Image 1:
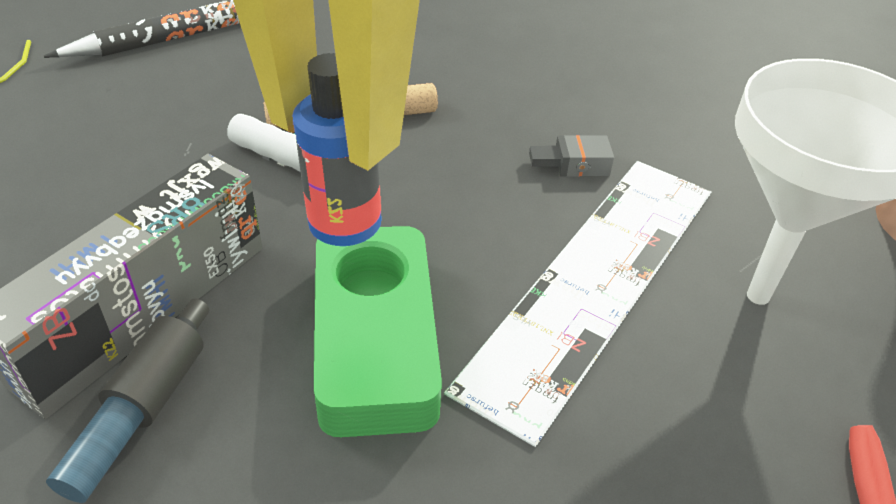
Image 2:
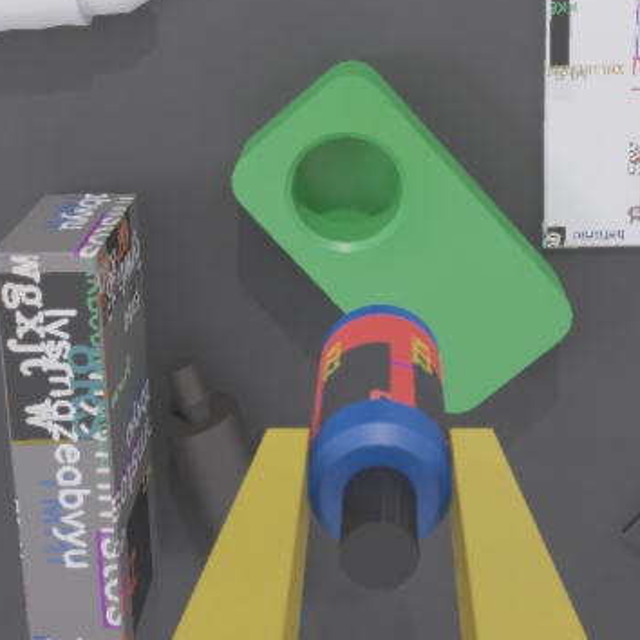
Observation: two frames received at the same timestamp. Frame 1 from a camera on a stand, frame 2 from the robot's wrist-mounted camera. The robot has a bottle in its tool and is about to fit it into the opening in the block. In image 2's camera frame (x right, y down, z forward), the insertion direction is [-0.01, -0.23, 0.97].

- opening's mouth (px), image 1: (370, 267)

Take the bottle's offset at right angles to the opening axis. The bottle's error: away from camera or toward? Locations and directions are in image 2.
Away from the camera.

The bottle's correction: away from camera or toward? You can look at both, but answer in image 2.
Toward the camera.
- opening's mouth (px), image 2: (346, 192)
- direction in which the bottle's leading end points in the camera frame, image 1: [-0.02, 0.70, 0.71]
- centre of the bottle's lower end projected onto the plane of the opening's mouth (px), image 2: (379, 272)
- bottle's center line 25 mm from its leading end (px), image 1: (338, 156)
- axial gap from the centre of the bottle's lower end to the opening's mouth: 35.3 mm
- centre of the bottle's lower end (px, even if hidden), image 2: (380, 352)
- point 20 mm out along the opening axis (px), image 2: (344, 227)
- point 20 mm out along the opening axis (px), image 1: (368, 222)
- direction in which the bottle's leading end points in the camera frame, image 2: [0.01, -0.25, 0.97]

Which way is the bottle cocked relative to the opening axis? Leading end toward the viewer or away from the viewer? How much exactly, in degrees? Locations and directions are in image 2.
1° toward
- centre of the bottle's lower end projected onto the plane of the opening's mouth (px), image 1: (351, 308)
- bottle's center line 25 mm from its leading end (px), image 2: (380, 433)
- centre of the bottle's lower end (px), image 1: (345, 226)
